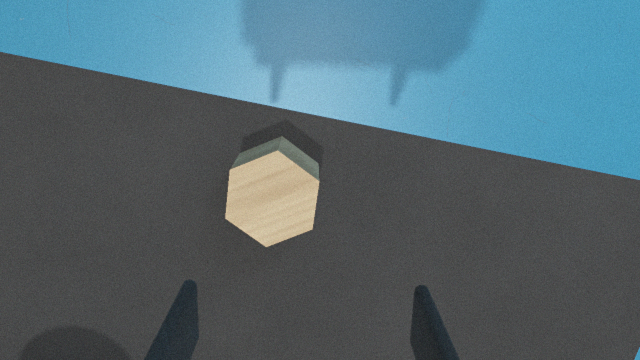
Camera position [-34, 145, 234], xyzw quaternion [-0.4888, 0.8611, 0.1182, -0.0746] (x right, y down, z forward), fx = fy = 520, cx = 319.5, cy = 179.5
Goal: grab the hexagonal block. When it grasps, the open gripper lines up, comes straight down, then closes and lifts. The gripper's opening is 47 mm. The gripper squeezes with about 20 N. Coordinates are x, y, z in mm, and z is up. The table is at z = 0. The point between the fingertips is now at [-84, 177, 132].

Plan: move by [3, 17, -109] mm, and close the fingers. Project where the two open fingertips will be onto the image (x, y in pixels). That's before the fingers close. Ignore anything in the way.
[217, 190] and [327, 192]

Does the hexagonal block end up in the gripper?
Yes.
